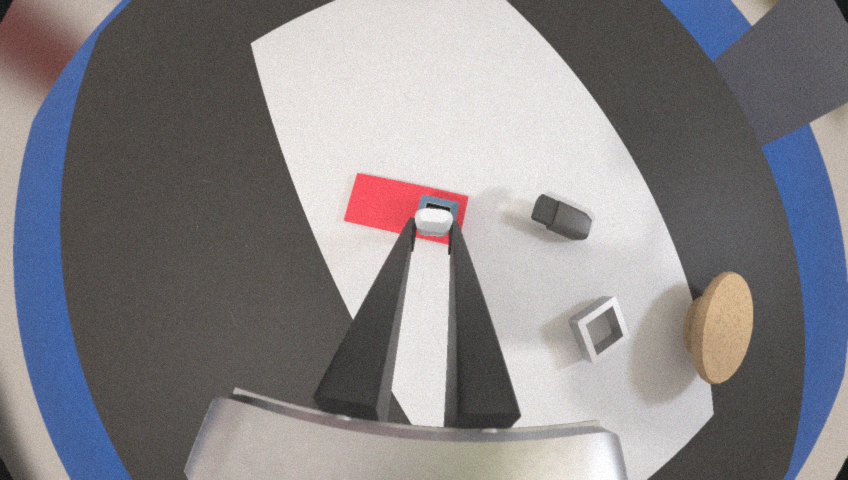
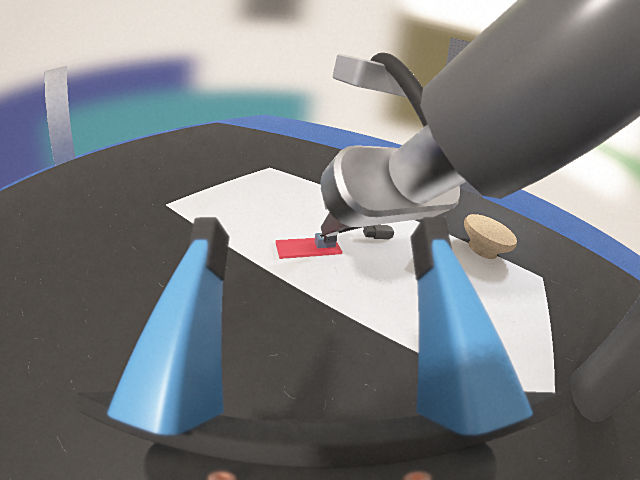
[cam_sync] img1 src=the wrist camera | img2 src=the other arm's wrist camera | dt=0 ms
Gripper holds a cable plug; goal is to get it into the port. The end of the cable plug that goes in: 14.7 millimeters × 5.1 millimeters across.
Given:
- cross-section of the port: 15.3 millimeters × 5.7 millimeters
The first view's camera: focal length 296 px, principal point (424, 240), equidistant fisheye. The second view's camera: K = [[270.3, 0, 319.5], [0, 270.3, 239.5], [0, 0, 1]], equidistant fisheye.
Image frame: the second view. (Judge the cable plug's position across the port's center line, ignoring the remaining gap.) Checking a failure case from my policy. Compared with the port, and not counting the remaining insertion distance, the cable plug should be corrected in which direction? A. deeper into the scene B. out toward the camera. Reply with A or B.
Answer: A

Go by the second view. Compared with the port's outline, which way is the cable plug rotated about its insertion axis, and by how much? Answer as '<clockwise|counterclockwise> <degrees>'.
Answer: counterclockwise 8

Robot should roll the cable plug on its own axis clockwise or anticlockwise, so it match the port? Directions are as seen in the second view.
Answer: clockwise

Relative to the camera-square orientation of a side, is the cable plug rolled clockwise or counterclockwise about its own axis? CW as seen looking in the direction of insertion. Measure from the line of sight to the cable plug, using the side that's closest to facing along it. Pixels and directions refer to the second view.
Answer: counterclockwise

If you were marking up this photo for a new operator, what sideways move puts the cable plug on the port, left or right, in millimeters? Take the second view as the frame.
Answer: Left, 5.4 mm

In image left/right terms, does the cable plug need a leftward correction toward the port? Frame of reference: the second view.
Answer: Yes
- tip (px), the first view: (432, 231)
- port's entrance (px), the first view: (437, 209)
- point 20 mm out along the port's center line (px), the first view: (439, 200)
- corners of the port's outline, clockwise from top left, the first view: (426, 202), (451, 207), (449, 216), (424, 211)
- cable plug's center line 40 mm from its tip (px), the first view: (433, 218)
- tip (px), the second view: (329, 241)
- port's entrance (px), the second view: (326, 235)
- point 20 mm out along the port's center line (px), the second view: (328, 221)
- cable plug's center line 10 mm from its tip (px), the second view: (330, 234)
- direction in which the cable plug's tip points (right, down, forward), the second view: [-0.11, 0.83, 0.54]
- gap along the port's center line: 1.0 mm
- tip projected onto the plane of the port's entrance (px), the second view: (329, 242)
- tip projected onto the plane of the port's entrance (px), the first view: (432, 232)

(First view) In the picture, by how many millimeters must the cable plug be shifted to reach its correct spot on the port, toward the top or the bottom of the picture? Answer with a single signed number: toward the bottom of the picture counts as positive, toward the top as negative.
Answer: -14.2 mm

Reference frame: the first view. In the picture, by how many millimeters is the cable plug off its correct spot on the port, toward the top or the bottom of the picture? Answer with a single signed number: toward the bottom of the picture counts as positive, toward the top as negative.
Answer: +14.2 mm

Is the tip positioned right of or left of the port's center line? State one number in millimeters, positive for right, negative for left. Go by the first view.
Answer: -3.3

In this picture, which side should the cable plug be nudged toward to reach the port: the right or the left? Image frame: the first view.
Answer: It should be nudged toward the right.
